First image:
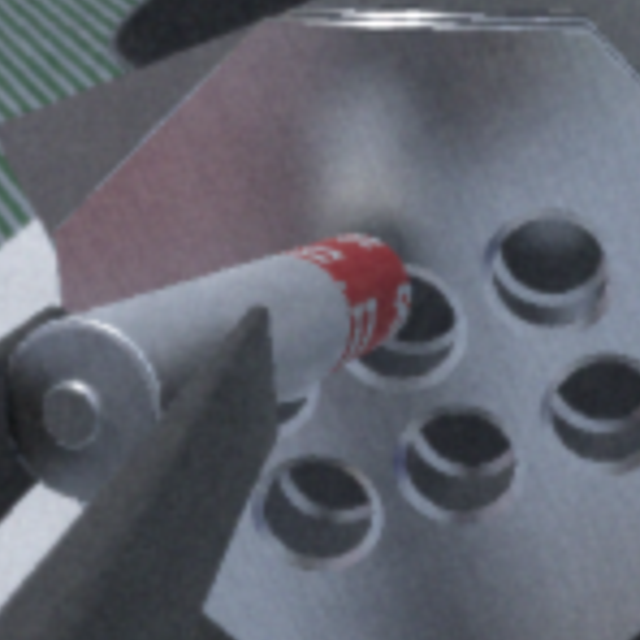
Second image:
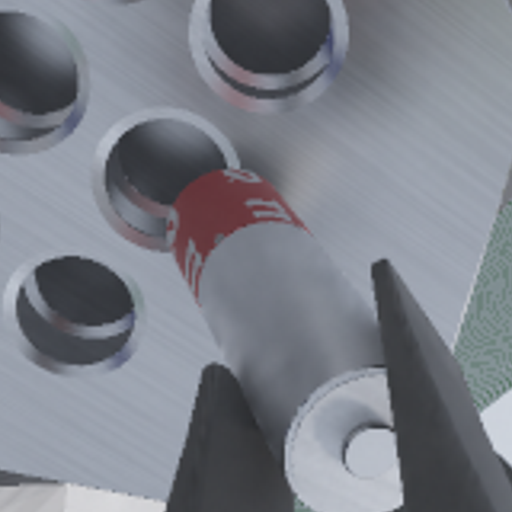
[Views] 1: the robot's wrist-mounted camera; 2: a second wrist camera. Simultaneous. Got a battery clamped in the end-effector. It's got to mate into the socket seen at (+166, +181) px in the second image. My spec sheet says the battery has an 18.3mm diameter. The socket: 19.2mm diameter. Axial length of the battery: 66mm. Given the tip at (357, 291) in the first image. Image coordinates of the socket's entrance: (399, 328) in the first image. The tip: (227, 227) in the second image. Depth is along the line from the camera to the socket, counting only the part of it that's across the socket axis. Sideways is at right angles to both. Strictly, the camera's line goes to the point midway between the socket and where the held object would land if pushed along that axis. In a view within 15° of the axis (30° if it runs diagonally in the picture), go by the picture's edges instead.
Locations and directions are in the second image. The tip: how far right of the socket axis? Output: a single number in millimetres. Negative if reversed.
10.3
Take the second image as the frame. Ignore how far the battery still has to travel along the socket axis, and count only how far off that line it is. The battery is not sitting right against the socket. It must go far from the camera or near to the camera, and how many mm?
Near to the camera, by 2.5 mm.
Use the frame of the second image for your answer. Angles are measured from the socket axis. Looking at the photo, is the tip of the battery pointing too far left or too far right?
It's pointing too far left.
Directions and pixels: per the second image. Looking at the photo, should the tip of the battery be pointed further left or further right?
It should be pointed further right.
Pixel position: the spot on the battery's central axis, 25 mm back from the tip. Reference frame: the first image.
(279, 324)
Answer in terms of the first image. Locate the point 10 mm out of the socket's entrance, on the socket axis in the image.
(388, 353)
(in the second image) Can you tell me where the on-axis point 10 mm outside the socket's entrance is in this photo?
(160, 203)
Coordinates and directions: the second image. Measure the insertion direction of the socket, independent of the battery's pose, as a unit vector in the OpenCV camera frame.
[0.00, -0.43, 0.90]
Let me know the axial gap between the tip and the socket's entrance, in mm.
6.9
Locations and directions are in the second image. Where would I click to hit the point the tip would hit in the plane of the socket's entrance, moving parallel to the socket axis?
(229, 212)
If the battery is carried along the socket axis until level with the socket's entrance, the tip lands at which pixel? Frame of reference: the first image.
(365, 276)
